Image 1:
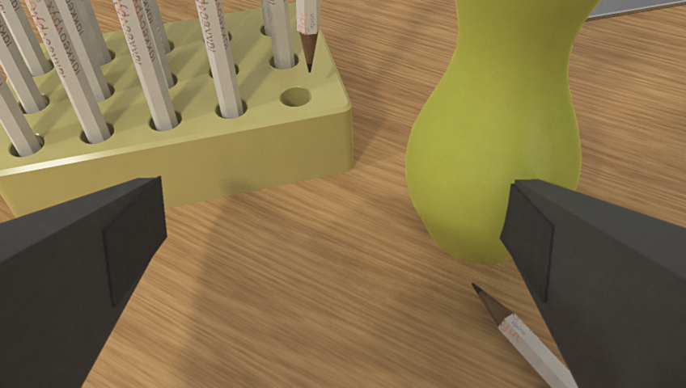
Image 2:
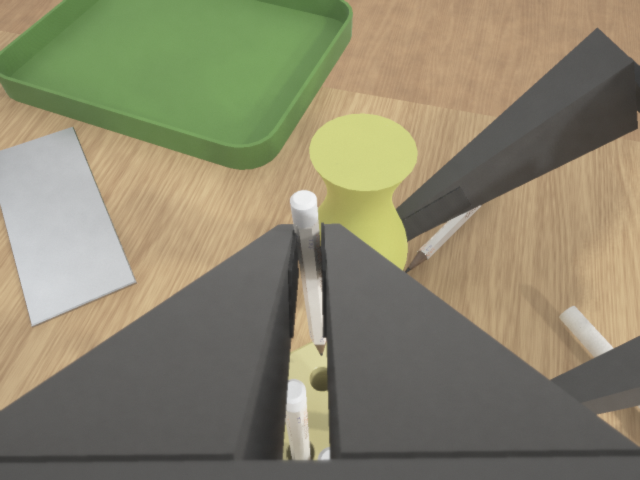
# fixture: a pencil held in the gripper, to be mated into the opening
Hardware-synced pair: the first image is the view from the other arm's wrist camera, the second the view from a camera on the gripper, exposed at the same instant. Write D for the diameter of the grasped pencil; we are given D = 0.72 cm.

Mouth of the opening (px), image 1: [295, 96]
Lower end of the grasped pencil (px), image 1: [309, 72]
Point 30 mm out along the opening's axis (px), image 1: [286, 15]
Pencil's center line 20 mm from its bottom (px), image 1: [308, 15]
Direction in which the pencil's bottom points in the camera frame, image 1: [-0.02, 0.71, 0.70]
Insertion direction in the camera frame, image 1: [0.04, 0.68, 0.73]
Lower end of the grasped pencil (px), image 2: [321, 355]
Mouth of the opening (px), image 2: [322, 378]
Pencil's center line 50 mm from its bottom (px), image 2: [313, 286]
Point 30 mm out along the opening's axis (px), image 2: [322, 347]
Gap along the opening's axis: 10 mm
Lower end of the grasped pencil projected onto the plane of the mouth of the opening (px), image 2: [321, 365]
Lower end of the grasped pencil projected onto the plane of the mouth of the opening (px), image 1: [312, 98]
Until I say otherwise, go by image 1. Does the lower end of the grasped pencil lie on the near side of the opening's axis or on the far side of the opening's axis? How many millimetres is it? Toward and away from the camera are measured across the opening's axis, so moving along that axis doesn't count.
Near side, 2 mm
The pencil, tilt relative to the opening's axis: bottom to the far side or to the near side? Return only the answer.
Near side
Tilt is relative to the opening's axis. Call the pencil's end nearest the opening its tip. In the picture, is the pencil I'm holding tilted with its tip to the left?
Yes
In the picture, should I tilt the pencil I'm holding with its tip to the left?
No
